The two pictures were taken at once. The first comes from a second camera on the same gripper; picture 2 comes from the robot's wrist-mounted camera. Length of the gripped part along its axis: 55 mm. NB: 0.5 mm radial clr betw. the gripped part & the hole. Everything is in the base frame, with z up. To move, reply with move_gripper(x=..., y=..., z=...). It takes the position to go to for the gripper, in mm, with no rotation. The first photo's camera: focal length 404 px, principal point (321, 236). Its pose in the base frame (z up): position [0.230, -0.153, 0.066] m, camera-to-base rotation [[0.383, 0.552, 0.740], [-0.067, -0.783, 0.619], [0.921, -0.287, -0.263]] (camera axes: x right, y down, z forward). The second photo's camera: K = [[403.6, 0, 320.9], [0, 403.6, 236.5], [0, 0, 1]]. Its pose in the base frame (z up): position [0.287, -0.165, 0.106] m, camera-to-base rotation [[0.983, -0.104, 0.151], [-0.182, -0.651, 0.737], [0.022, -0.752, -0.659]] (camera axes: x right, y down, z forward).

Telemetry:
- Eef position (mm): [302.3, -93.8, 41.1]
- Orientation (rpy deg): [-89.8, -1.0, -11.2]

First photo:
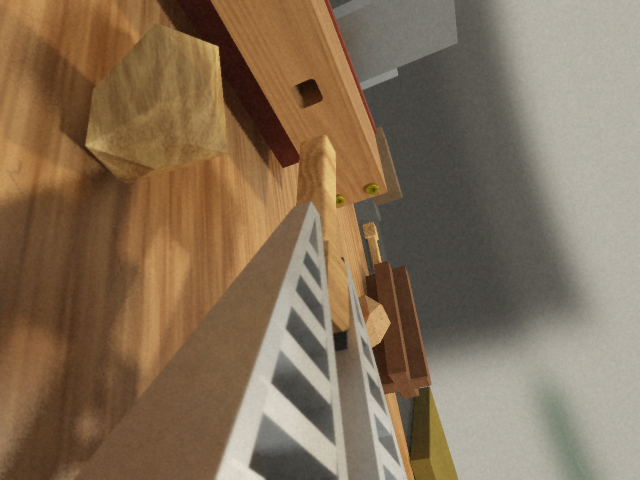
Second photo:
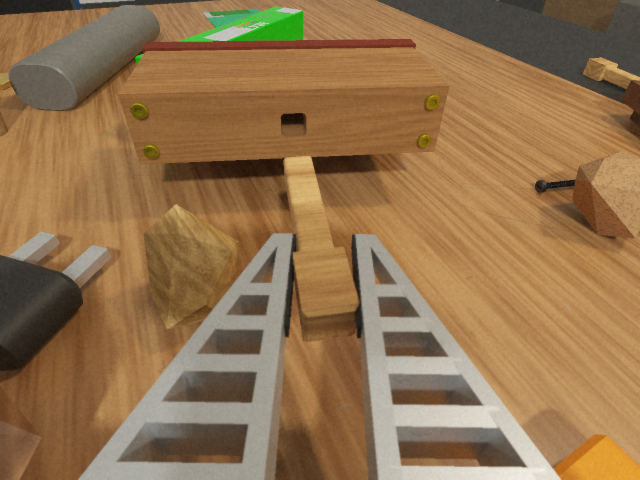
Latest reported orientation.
[-89.8, -1.0, -11.2]

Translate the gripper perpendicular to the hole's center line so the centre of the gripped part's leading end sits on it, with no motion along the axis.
move_gripper(x=303.5, y=-93.9, z=37.8)

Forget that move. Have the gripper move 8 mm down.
move_gripper(x=302.3, y=-93.8, z=33.1)
